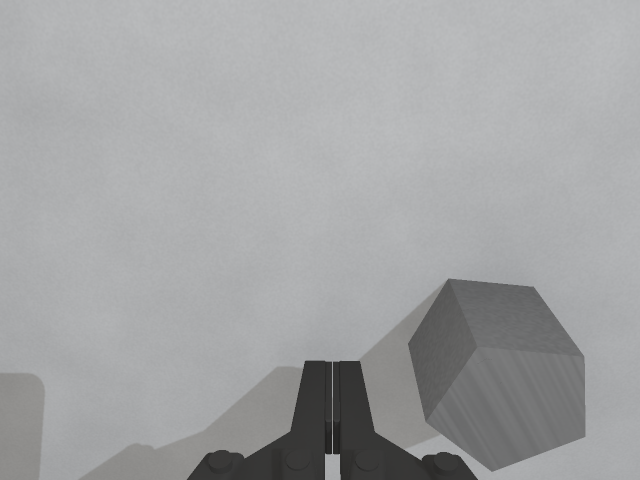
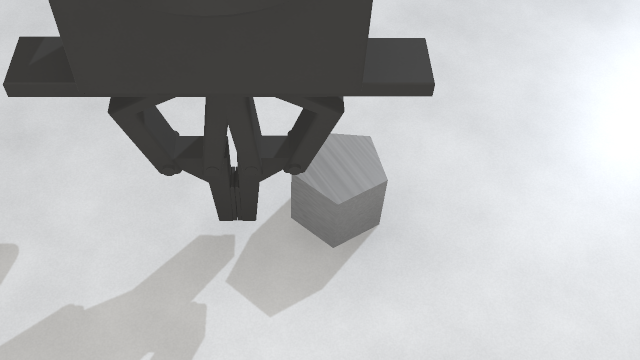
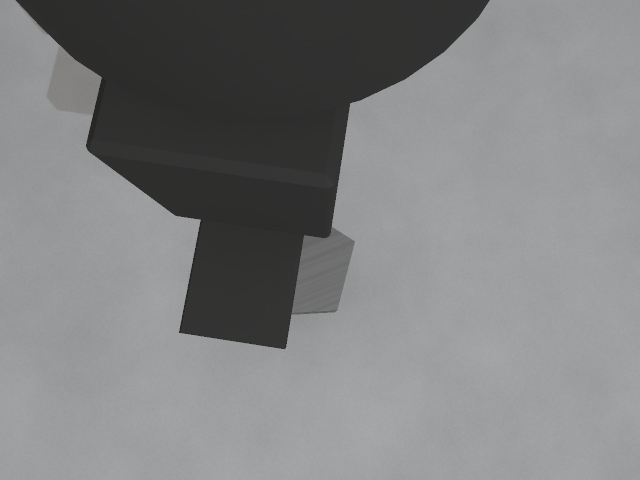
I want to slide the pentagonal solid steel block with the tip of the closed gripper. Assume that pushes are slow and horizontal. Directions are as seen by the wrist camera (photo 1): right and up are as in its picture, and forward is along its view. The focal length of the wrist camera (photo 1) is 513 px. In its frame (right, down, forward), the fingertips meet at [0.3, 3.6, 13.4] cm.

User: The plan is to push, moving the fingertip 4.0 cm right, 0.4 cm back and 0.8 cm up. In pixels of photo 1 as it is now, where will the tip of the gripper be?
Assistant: [491, 351]

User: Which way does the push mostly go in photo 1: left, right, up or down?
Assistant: right

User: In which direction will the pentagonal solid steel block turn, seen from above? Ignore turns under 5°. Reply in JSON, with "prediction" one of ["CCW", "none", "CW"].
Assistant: {"prediction": "none"}

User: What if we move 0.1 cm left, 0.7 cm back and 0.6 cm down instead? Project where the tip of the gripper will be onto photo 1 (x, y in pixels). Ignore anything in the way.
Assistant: [330, 409]
